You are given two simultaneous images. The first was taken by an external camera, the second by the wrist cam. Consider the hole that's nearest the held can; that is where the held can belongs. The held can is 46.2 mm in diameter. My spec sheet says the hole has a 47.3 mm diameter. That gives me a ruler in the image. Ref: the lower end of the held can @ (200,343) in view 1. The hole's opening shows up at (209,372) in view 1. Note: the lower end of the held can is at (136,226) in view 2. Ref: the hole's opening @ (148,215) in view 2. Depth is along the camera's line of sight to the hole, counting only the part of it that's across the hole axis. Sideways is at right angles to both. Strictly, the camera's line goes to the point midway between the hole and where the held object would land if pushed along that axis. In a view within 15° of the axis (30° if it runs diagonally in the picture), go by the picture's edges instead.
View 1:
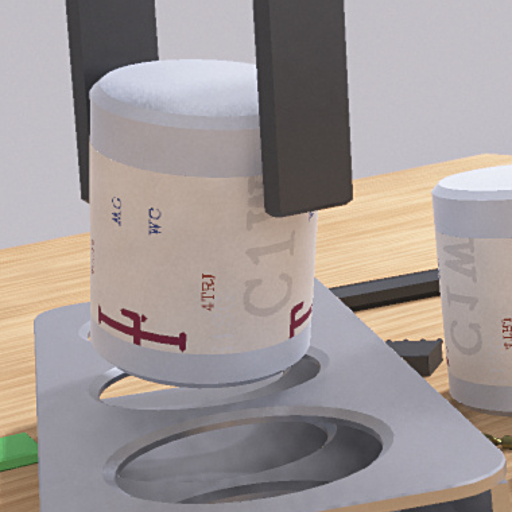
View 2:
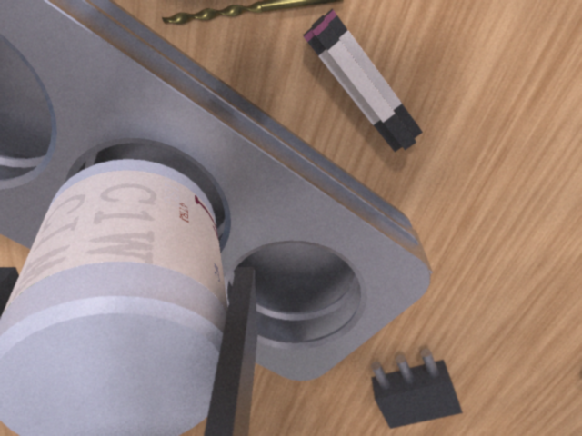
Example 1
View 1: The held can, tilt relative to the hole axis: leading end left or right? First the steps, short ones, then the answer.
Leading end at (200,343)
50 mm back along its center line: (207,115)
If it were straight, that would be at (171,108)
The difference has a component of 34.8 px right
At about 4.97 px/mm, that's 34.8 / 4.97 = 7.0 mm
Its back end leans asin(7.0 / 50) = 8° that way, so its leading end points left
Answer: left
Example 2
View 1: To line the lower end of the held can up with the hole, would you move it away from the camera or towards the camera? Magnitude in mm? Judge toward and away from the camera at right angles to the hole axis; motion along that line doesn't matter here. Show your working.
View 1: leading end at (200,343), hole at (209,372)
View 2: leading end at (136,226), hole at (148,215)
Let g be the gap along the axis, d the offset away from view 1's camera, and s the offset to the right in view 1
s ≈ -1.0 mm
In view 1 it looks 6.4 mm out along the axis: 0.97 g + 0.25 d = 6.4
In view 2 it looks -1.3 mm across the axis (right is positive): -0.99 d + 0.16 s = -1.3
Solving: g = 6.3 mm, d = 1.2 mm
Answer: towards, 1.2 mm
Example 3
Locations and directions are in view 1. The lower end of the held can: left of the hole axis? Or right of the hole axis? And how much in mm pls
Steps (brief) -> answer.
Leading end at (200,343), hole at (209,372)
Gap along the axis ≈ 6.3 mm
Pushed straight in, it lands at (204,372)
Its miss has a component of 4.9 px left
Scale that way ≈ 4.73 px/mm
Offset = 4.9 / 4.73 = 1.0 mm
Answer: left, 1.0 mm
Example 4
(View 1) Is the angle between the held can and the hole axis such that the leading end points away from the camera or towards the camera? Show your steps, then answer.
If it were straight, the held can would be seen about 76° from end-on
It's seen about 65° from end-on
Its back end leans 76 - 65 = 11° towards the camera, so its leading end points away from the camera
Answer: away
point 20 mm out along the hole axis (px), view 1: (198,281)
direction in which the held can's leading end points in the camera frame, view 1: [-0.07, 0.92, 0.38]
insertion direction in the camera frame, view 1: [0.10, 0.97, 0.21]
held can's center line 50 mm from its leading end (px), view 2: (120,365)
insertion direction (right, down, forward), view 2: [0.02, -0.54, 0.84]
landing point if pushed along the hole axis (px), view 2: (143,215)
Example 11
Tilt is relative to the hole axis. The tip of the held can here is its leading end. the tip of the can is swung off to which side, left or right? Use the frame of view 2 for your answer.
left
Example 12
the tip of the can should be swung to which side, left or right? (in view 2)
right
